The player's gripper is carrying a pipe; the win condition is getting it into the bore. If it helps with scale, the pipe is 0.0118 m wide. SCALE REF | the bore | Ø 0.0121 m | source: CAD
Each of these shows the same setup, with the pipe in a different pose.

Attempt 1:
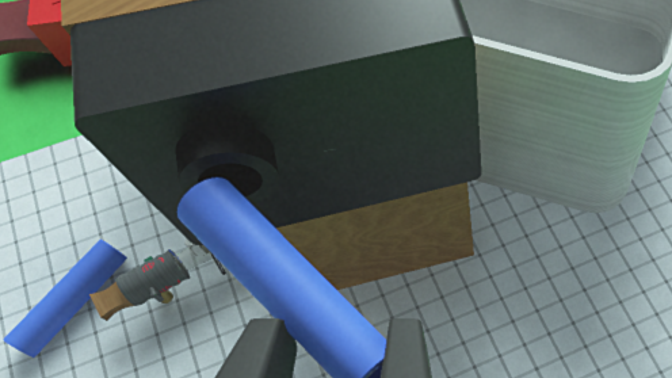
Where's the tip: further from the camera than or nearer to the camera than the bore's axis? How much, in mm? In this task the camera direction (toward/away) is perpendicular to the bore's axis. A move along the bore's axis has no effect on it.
nearer, 0.1 mm
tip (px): (205, 201)

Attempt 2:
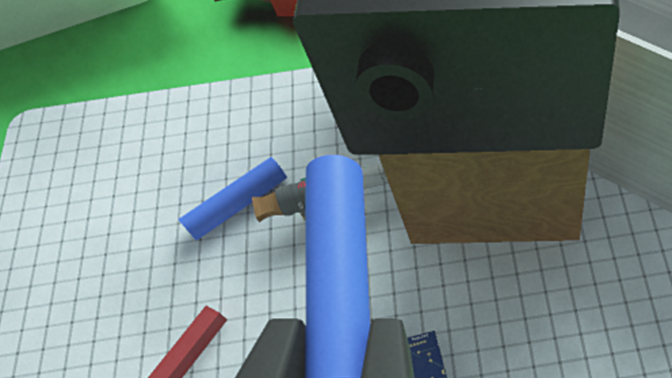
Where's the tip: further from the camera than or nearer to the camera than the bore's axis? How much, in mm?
nearer, 4.7 mm
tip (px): (334, 173)

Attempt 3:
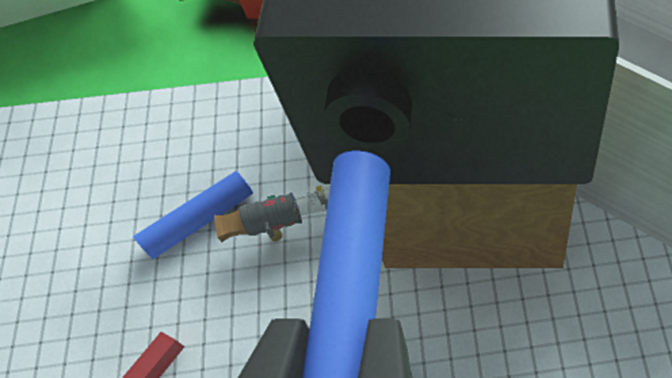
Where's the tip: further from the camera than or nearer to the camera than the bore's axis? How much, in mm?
0.0 mm
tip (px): (362, 168)
